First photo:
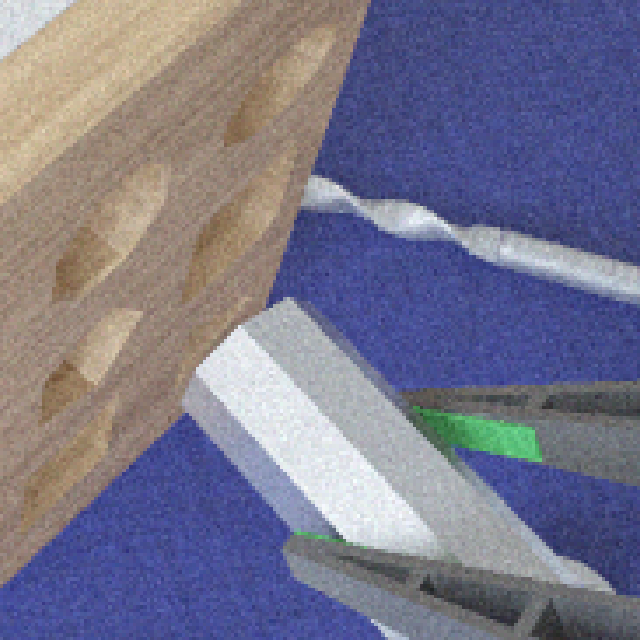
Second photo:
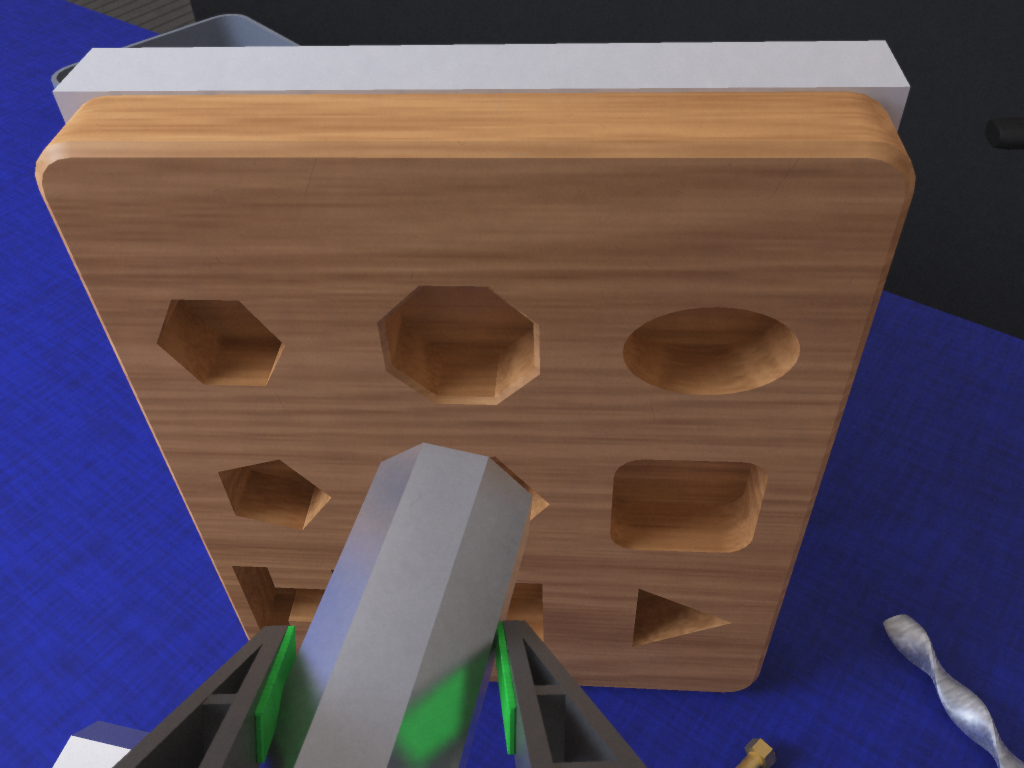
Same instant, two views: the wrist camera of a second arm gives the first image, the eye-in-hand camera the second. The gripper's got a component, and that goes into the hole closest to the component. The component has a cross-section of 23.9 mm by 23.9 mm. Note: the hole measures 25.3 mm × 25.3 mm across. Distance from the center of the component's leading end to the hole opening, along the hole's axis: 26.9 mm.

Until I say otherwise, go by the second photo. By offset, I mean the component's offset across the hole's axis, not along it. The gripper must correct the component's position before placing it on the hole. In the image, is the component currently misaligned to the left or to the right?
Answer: To the right
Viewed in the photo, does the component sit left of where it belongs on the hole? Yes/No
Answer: No
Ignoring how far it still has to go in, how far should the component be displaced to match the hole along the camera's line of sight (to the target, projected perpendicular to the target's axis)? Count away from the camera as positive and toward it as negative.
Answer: -6 mm
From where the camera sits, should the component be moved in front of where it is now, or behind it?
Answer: in front
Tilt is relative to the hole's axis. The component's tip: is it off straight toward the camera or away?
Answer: Toward, by 3°.
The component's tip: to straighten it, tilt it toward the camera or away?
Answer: Away, by 3°.
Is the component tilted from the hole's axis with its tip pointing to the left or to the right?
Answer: Right
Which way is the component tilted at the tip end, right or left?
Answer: Right
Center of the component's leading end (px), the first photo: [245, 352]
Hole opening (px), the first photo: [112, 233]
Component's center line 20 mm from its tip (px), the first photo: [333, 448]
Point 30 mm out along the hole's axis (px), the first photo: [261, 349]
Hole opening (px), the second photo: [460, 348]
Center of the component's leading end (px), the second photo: [455, 498]
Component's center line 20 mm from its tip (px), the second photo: [416, 610]
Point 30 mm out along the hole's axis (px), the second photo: [438, 485]
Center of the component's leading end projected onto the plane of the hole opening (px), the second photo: [472, 377]
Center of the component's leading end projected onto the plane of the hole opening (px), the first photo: [114, 250]
